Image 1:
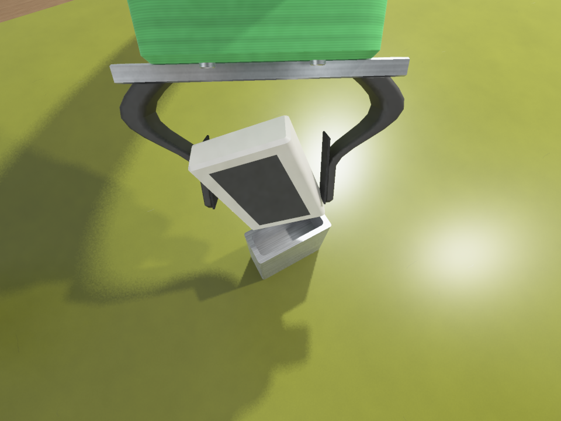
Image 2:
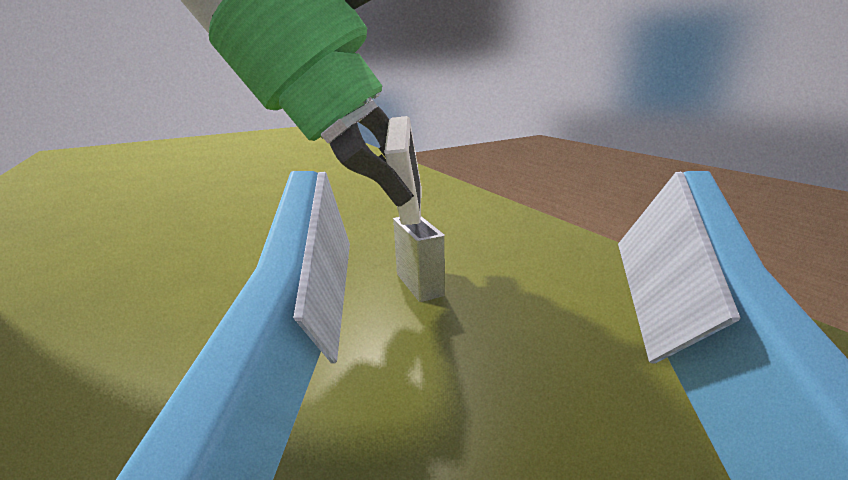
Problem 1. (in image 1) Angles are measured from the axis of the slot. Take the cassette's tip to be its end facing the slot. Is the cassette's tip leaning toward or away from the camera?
It's leaning toward the camera.

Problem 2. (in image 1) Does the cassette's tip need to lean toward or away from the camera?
It needs to lean away from the camera.

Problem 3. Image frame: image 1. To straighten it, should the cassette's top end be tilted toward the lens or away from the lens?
Toward the lens, 1.8 degrees.

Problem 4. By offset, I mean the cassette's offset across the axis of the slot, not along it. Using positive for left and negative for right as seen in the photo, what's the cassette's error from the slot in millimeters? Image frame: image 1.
+2 mm

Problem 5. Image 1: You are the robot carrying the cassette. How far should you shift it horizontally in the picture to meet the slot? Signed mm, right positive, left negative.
+2 mm

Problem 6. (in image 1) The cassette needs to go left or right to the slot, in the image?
Right

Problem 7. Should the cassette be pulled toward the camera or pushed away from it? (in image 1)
pulled

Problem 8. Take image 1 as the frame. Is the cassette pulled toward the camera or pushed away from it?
pushed

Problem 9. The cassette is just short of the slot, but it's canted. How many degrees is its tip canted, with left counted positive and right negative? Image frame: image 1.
-21.4°

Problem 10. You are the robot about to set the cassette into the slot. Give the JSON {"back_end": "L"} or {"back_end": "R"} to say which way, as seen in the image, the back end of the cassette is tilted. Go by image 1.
{"back_end": "L"}

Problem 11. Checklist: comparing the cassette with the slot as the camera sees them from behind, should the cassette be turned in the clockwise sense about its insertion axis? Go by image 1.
No

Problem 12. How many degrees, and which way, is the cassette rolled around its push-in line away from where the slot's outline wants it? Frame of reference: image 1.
25.6° clockwise.
